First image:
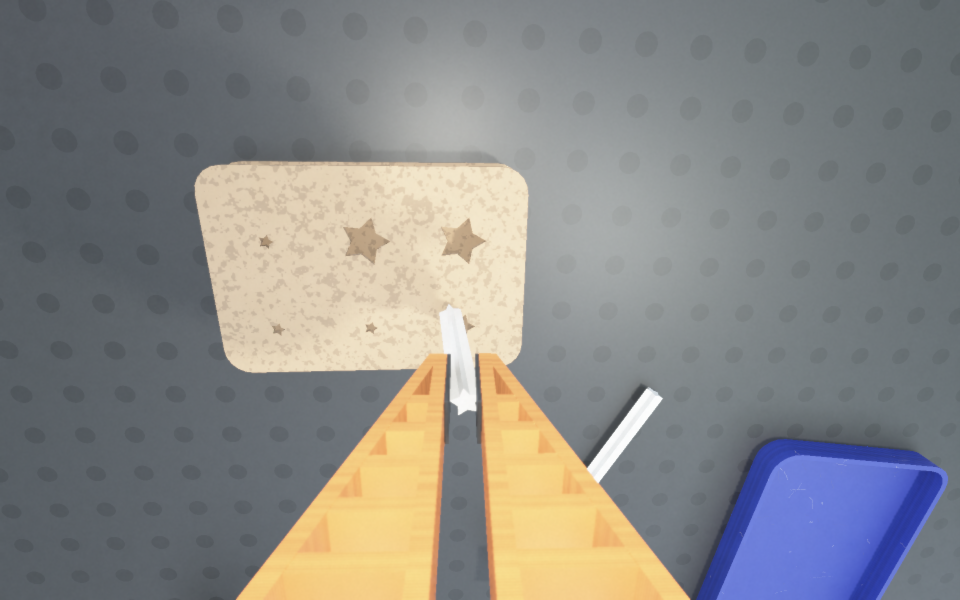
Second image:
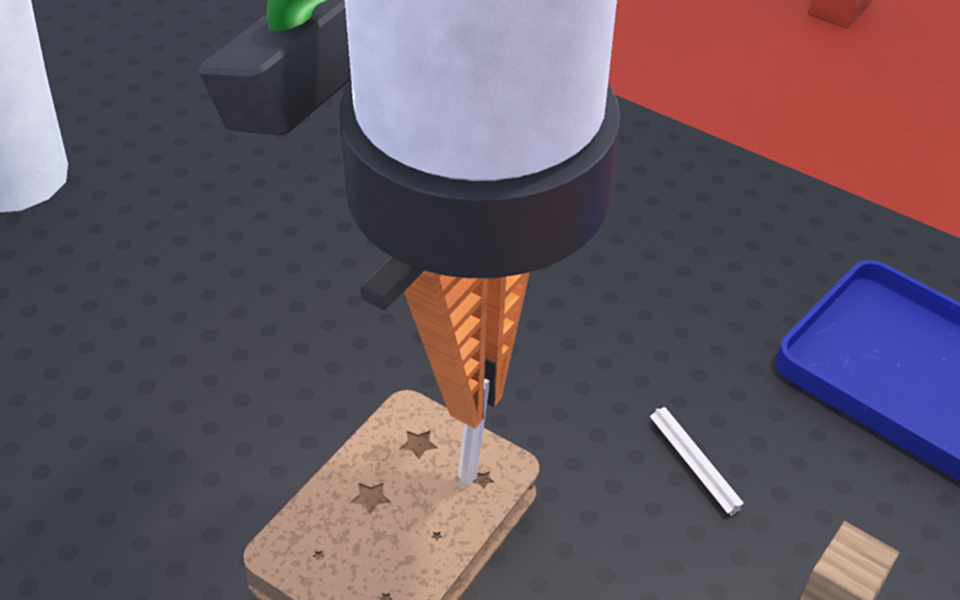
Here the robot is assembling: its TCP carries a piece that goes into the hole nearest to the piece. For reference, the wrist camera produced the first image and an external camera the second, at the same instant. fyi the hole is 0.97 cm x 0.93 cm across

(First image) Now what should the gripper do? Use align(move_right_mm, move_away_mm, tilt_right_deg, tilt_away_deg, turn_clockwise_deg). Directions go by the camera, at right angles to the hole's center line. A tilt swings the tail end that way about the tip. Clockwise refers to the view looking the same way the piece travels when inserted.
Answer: align(3.7, 5.5, -3, -1, 27)
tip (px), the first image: [450, 313]
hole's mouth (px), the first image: [461, 326]
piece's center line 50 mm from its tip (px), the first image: [463, 386]
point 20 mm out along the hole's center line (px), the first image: [463, 350]
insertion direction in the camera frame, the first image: [-0.07, -0.34, 0.94]
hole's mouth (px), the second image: [483, 479]
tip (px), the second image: [466, 479]
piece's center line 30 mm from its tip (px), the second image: [473, 430]
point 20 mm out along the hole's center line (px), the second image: [485, 448]
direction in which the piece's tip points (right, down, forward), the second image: [-0.09, 0.74, 0.67]
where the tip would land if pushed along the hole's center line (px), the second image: [466, 479]
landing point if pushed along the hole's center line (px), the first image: [450, 313]
